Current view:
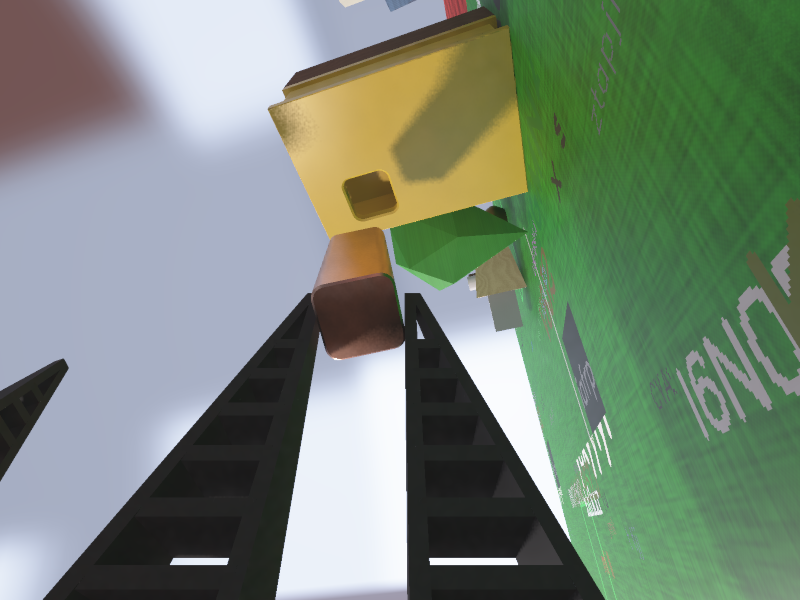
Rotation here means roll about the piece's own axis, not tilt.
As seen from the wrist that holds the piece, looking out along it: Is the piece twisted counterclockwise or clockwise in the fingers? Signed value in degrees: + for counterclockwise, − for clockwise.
11.0
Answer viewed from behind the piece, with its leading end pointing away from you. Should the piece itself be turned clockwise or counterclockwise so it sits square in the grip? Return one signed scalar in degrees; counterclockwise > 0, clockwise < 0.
-11.0
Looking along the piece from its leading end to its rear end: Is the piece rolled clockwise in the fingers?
yes
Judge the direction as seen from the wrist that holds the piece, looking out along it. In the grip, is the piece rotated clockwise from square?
no
